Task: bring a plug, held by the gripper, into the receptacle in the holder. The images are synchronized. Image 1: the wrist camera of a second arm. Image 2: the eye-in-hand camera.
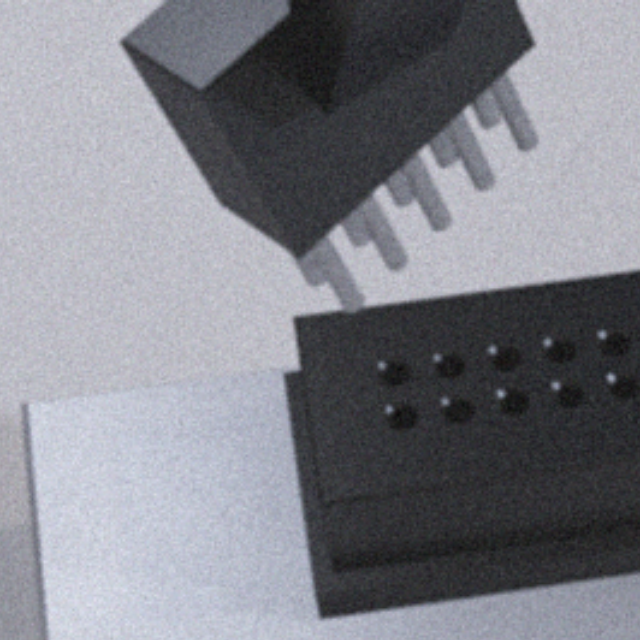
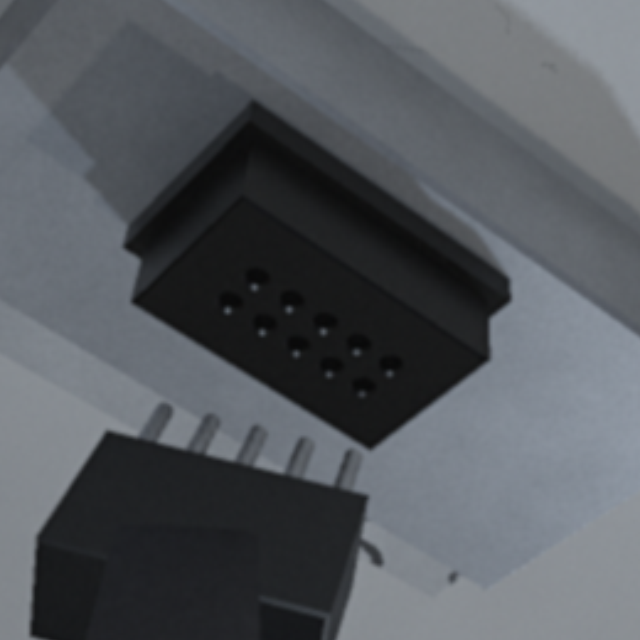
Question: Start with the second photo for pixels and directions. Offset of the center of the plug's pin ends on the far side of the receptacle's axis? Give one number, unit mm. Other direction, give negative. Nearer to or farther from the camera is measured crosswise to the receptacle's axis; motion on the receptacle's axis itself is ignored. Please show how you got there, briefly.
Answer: The second photo: leading end at x=255, y=453, receptacle at x=310, y=334
The first photo: leading end at x=423, y=210, receptacle at x=509, y=379
Let g be the gap along the axis, d the offset away from the second photo's camera, and s the offset to the right in the second photo
s ≈ -4.4 mm
In the second photo it looks 12.9 mm out along the axis: 0.69 g + 0.72 d + 0.01 s = 12.9
In the first photo it looks 14.3 mm out along the axis: 0.63 g - 0.62 d + 0.48 s = 14.3
Solving: g = 22.5 mm, d = -3.6 mm
Answer: -3.6

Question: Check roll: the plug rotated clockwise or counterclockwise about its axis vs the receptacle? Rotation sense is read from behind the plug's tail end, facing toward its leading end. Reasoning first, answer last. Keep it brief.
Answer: Across its leading end, its midline runs from x=154, y=428 to x=359, y=479
Matched to the receptacle, that would run from x=176, y=383 to x=333, y=523
So it's rolled about 34° counterclockwise
Answer: counterclockwise

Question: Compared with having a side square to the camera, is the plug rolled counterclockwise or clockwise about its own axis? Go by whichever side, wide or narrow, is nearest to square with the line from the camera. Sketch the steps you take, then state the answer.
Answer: Across its leading end, its midline runs from x=154, y=428 to x=359, y=479
Square to the camera, that would run from x=159, y=407 to x=352, y=500
So it's rolled about 14° counterclockwise
Answer: counterclockwise

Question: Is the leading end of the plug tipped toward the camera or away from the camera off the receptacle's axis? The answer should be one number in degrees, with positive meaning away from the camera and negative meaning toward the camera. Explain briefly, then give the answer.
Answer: If it were straight, the plug would be seen about 49° from end-on
It's seen about 36° from end-on
Its tail end leans 49 - 36 = 13° toward the camera, so its leading end points away from the camera
Answer: 13

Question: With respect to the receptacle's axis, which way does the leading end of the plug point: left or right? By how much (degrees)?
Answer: right, 10°
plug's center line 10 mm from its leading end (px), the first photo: x=377, y=123
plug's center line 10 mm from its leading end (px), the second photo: x=229, y=509
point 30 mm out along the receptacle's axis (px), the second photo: x=288, y=540
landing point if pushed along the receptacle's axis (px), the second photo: x=275, y=306
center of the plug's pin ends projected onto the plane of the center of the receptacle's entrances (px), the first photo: x=444, y=381

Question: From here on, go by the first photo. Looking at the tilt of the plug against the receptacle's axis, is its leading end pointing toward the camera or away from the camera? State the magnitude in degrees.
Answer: toward, 5°

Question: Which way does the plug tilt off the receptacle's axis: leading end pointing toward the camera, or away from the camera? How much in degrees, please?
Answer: toward, 5°
